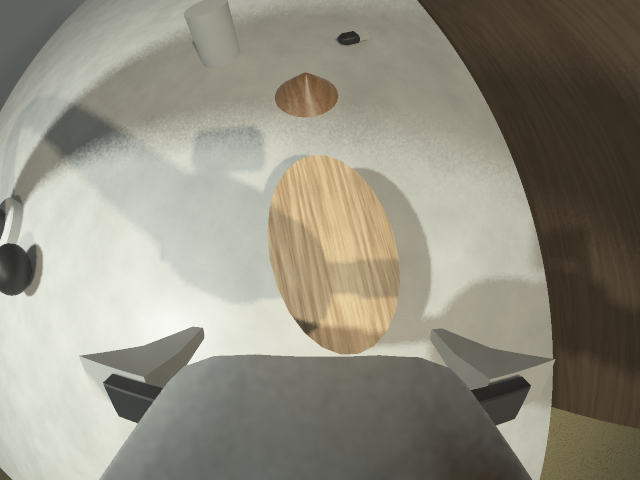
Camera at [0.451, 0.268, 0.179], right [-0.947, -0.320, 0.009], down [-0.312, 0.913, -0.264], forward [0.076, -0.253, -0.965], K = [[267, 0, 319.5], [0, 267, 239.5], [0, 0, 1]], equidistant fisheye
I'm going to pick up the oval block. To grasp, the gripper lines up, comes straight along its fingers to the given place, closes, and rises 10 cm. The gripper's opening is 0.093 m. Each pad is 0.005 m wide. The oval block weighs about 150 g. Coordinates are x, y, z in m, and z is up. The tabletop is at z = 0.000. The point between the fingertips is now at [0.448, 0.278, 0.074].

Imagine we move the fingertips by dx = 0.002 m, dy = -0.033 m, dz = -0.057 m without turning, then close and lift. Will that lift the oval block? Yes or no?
Yes

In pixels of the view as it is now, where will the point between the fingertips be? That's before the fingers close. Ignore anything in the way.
[331, 276]
